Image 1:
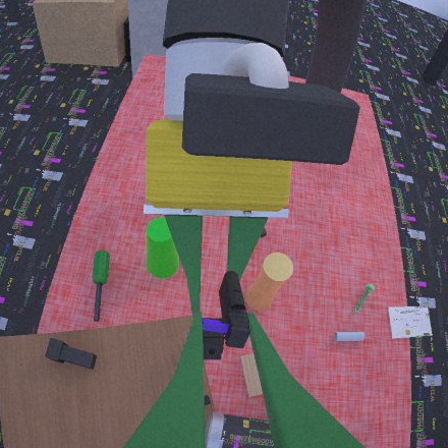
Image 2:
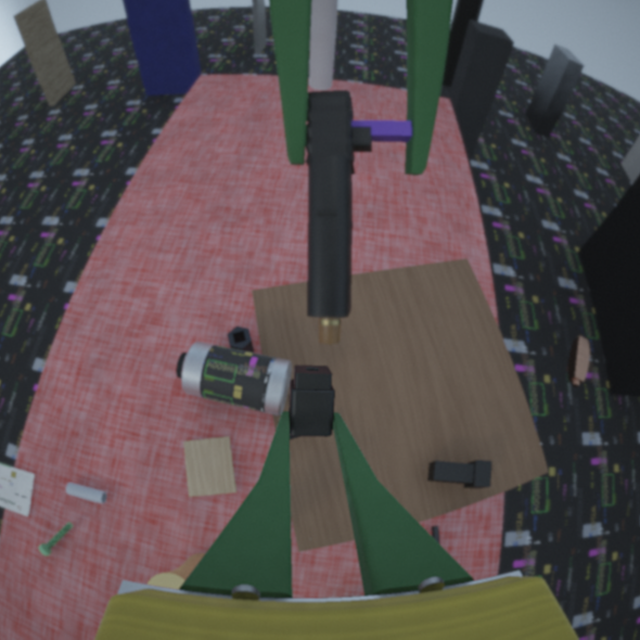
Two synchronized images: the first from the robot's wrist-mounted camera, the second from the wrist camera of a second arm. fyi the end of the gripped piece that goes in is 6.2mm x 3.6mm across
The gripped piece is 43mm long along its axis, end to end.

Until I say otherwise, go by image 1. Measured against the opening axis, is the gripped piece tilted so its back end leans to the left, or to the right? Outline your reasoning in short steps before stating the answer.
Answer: Tip at (227, 278)
30 mm back along its center line: (234, 318)
If it were straight, that would be at (231, 321)
The difference has a component of 2.8 px to the right
At about 2.42 px/mm, that's 2.8 / 2.42 = 1.2 mm
Its back end leans asin(1.2 / 30) = 2° that way, so its tip points to the left
Answer: right

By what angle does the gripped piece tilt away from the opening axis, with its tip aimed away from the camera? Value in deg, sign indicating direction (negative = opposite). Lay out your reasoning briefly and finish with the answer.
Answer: If it were straight, the gripped piece would be seen about 37° from end-on
It's seen about 34° from end-on
Its back end leans 37 - 34 = 3° nearer to the camera, so its tip points further from the camera
Answer: +3

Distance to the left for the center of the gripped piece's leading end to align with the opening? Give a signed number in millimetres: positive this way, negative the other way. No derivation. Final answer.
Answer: +11.0

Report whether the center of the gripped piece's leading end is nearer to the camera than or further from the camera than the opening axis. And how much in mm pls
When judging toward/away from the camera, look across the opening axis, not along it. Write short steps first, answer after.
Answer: Image 1: tip at (227, 278), opening at (211, 352)
Image 2: tip at (329, 340), opening at (312, 369)
Let g be the gap along the axis, d the offset away from image 1's camera, and s the offset to the right in image 1
s ≈ 11.0 mm
In image 1 it looks -35.2 mm out along the axis: 0.75 g + 0.66 d - 0.02 s = -35.2
In image 2 it looks 5.0 mm out along the axis: 0.98 g + 0.19 d - 0.03 s = 5.0
Solving: g = 20.2 mm, d = -75.9 mm
Answer: 75.9 mm nearer

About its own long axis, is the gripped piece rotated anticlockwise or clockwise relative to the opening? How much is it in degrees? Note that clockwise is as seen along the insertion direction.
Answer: Hard to tell from this view: probably between 39 degrees clockwise and 2 degrees clockwise. A closer look or another angle would help.
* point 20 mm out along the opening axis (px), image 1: (212, 375)
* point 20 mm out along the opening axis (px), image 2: (314, 316)
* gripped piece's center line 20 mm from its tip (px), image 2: (331, 224)
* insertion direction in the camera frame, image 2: [-0.04, 1.00, 0.06]
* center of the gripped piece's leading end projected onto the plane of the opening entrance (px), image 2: (323, 450)
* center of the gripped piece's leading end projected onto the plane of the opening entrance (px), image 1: (225, 255)
